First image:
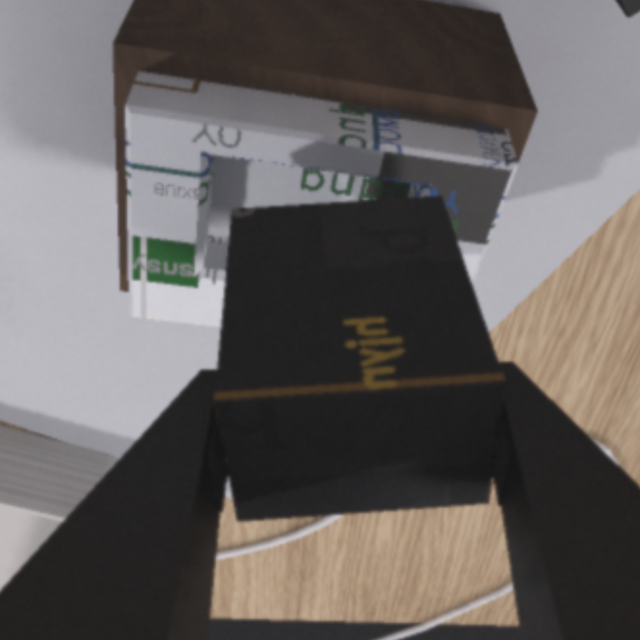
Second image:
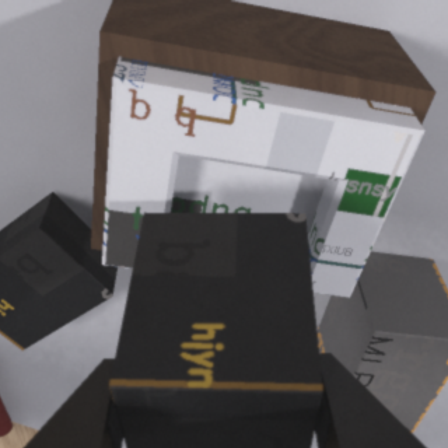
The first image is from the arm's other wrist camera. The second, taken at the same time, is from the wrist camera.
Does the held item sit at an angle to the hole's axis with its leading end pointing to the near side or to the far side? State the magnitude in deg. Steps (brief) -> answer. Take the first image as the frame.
If it were straight, the held item would be seen about 38° from end-on
It's seen about 33° from end-on
Its rear end leans 38 - 33 = 5° to the near side, so its leading end points to the far side
So: 5° to the far side
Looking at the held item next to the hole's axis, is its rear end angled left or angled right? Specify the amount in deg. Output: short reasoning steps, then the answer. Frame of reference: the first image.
Leading end at (339, 258)
50 mm back along its center line: (361, 446)
If it were straight, that would be at (340, 468)
The difference has a component of 19.1 px right
At about 6.87 px/mm, that's 19.1 / 6.87 = 2.8 mm
Its rear end leans asin(2.8 / 50) = 3° that way, so its leading end points left
So: 3° right
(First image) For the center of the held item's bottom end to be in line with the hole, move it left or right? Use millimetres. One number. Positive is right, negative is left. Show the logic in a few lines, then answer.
Leading end at (339, 258), hole at (307, 232)
Gap along the axis ≈ 11.6 mm
Pushed straight in, it lands at (339, 223)
Its miss has a component of 31.9 px right
Scale that way ≈ 4.89 px/mm
Offset = 31.9 / 4.89 = 6.5 mm
So: -6.5
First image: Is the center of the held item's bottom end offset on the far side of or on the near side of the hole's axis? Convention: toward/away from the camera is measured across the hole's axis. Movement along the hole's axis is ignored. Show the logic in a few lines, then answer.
The first image: leading end at (339, 258), hole at (307, 232)
The second image: leading end at (224, 252), hole at (248, 219)
Let g be the gap along the axis, d the offset away from the first image's camera, and s the offset to the right in the first image
s ≈ 6.5 mm
In the first image it looks 4.7 mm out along the axis: 0.59 g + 0.81 d - 0.03 s = 4.7
In the second image it looks 7.4 mm out along the axis: 0.54 g - 0.83 d - 0.15 s = 7.4
Solving: g = 11.7 mm, d = -2.5 mm
So: Near side
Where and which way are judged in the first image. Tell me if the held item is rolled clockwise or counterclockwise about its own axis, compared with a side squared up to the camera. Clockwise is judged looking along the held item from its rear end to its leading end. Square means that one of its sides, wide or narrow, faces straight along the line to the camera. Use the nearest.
Clockwise
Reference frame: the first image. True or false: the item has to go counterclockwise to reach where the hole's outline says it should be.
False.
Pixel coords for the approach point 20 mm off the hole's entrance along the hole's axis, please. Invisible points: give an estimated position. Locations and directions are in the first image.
(304, 296)
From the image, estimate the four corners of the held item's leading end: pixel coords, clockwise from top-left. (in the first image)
(234, 209), (439, 196), (434, 303), (248, 315)
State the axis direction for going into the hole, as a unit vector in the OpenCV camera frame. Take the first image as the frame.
[0.00, -0.69, 0.72]
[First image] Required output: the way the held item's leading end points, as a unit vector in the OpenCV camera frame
[-0.06, -0.62, 0.78]
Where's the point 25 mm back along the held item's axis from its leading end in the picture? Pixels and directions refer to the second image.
(221, 324)
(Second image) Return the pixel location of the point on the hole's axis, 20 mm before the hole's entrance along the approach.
(253, 264)
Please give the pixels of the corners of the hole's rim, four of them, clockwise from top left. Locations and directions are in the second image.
(178, 158), (340, 184), (307, 271), (164, 251)
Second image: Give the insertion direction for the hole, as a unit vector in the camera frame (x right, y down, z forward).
[0.00, -0.69, 0.72]
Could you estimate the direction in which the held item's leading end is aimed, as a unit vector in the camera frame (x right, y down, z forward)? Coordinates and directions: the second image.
[0.06, -0.76, 0.65]
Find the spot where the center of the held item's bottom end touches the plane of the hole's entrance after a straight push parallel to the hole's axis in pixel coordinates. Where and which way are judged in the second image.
(223, 227)
